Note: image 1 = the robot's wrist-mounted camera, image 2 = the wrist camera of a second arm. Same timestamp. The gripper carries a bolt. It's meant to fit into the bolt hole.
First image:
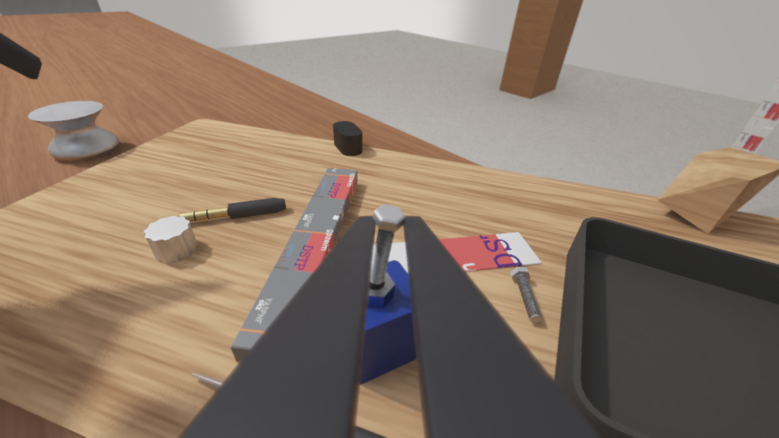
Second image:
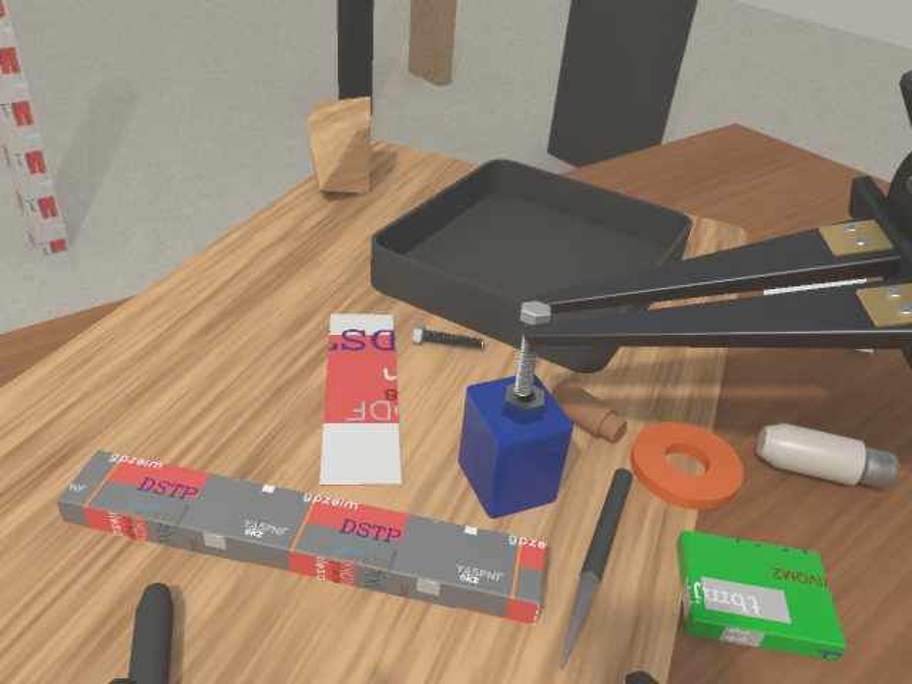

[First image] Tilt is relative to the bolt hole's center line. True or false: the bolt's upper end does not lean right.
false
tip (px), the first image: [376, 278]
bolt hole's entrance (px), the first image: [375, 282]
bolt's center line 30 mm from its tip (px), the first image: [389, 217]
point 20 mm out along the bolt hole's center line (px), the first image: [376, 243]
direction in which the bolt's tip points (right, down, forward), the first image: [-0.16, 0.79, 0.60]
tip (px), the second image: [522, 391]
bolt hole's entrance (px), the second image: [525, 395]
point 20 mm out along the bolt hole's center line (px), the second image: [533, 348]
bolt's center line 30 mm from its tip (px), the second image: [535, 313]
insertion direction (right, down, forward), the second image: [-0.08, 0.80, 0.59]
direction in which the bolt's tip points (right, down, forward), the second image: [-0.10, 0.87, 0.49]
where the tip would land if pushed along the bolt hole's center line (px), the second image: [521, 393]
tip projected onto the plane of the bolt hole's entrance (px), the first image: [376, 280]

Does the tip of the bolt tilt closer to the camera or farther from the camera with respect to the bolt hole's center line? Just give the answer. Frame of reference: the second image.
closer

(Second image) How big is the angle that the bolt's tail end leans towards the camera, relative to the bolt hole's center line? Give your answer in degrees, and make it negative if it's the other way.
-7.0
